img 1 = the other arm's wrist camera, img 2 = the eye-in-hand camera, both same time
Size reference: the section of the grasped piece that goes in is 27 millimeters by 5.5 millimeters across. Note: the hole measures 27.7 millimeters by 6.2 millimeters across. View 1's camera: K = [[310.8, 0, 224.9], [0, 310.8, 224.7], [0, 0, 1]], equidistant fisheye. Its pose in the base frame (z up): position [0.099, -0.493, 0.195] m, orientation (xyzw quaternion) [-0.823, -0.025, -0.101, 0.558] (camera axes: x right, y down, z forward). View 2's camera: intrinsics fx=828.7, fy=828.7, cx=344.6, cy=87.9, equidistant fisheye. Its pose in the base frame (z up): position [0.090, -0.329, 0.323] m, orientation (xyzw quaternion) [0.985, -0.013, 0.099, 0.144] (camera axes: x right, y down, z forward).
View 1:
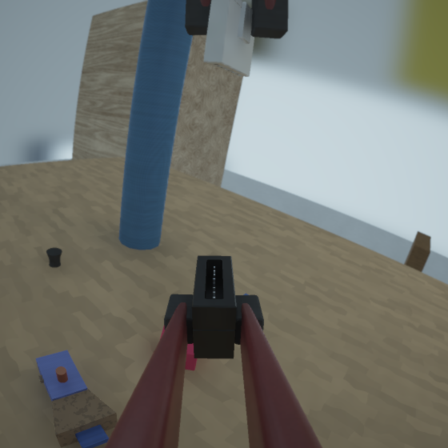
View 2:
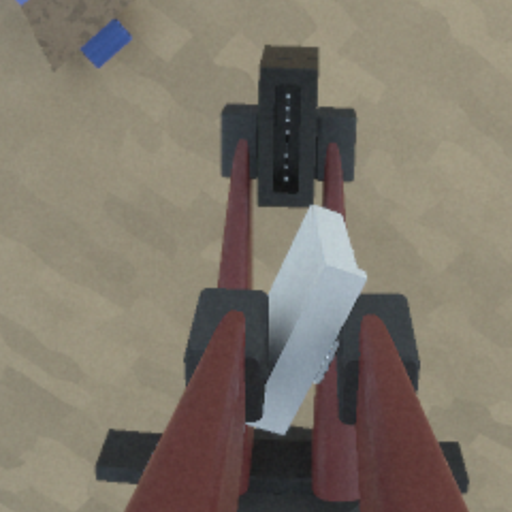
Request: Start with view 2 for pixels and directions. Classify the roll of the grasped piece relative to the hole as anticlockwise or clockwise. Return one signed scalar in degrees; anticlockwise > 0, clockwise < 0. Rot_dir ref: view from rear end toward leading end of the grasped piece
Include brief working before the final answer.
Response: Across its leading end, its midline runs from (277, 274) to (308, 284)
Matched to the hole, that would run from (275, 279) to (310, 279)
So it's rolled about 22° clockwise
Answer: -22

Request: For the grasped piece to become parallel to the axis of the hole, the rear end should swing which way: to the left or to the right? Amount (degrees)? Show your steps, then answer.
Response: Leading end at (293, 279)
20 mm back along its center line: (302, 349)
If it were straight, that would be at (289, 348)
The difference has a component of 13.3 px to the right
At about 7.23 px/mm, that's 13.3 / 7.23 = 1.8 mm
Its rear end leans asin(1.8 / 20) = 5° that way, so its leading end points to the left
Answer: left, 5°

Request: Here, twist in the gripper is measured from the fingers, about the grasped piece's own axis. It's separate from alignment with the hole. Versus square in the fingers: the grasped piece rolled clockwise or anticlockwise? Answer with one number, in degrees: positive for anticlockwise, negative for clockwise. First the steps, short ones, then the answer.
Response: Across its leading end, its midline runs from (277, 274) to (308, 284)
Square in the fingers, that would run from (275, 279) to (310, 279)
So it's rolled about 22° clockwise
Answer: -22

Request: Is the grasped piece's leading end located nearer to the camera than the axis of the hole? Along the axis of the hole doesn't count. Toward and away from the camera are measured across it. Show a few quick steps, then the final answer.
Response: View 2: leading end at (293, 279), hole at (286, 140)
View 1: leading end at (229, 70), hole at (214, 277)
Let g be the gap along the axis, d the offset away from view 2's camera, and s the offset to the right in view 2
s ≈ 3.3 mm
In view 2 it looks 22.1 mm out along the axis: 0.33 g + 0.94 d - 0.02 s = 22.1
In view 1 it looks 61.0 mm out along the axis: 0.86 g - 0.51 d - 0.03 s = 61.0
Solving: g = 70.4 mm, d = -1.1 mm
Answer: yes
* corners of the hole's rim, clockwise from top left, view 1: (206, 259), (222, 259), (223, 299), (204, 299)
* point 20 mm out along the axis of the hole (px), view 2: (283, 170)
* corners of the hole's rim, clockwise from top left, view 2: (275, 84), (301, 84), (298, 193), (273, 193)
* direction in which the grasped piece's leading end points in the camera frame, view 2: [-0.12, -0.28, 0.95]
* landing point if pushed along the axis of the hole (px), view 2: (301, 136)
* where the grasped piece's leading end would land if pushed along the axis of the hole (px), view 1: (223, 275)
